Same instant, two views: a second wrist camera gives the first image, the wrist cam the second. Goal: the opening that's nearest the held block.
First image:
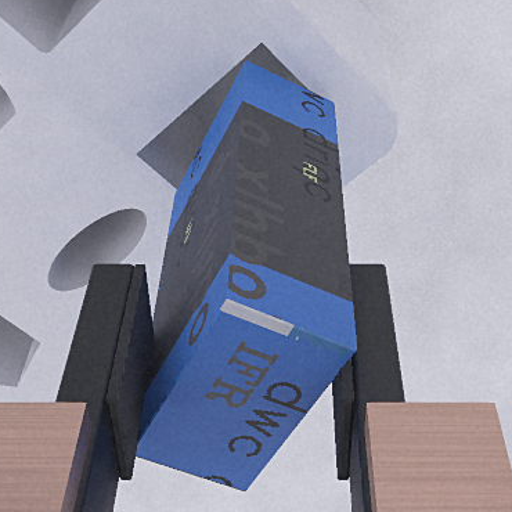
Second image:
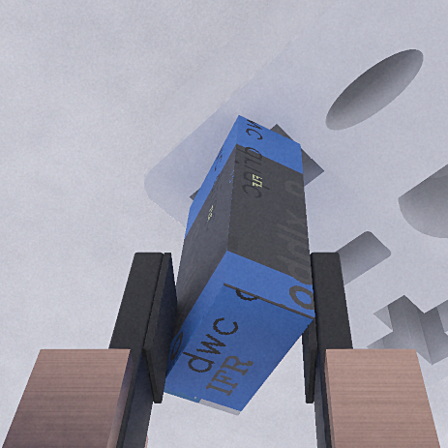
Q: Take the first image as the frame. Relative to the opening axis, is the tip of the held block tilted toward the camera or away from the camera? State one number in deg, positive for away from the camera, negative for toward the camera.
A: -1
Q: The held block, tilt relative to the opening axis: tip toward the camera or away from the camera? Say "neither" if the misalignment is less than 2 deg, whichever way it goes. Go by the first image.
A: neither
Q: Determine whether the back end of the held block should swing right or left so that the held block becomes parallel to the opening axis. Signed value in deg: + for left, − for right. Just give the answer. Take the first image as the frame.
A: 0
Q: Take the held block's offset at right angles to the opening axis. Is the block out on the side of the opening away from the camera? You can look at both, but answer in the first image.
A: Yes
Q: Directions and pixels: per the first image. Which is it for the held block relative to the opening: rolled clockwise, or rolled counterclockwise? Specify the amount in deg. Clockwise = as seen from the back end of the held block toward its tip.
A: Counterclockwise, 20 deg
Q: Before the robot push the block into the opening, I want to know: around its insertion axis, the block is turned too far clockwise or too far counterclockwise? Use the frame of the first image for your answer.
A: Too far counterclockwise
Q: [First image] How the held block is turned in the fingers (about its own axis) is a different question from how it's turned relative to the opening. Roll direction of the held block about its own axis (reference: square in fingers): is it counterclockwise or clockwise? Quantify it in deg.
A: Clockwise, 28 deg
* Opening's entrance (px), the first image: (233, 135)
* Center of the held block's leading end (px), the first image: (251, 149)
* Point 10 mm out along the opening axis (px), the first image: (230, 157)
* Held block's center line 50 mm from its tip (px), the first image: (243, 289)
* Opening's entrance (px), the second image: (255, 184)
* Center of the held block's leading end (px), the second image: (243, 176)
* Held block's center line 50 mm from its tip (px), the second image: (236, 275)
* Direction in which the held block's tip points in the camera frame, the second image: [0.00, -0.62, 0.78]
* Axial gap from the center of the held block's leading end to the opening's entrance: 0.5 mm
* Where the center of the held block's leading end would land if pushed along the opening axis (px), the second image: (243, 175)
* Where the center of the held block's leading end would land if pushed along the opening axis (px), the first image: (251, 148)
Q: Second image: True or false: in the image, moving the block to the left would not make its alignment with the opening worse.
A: False
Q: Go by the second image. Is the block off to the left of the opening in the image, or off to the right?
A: It's off to the left.
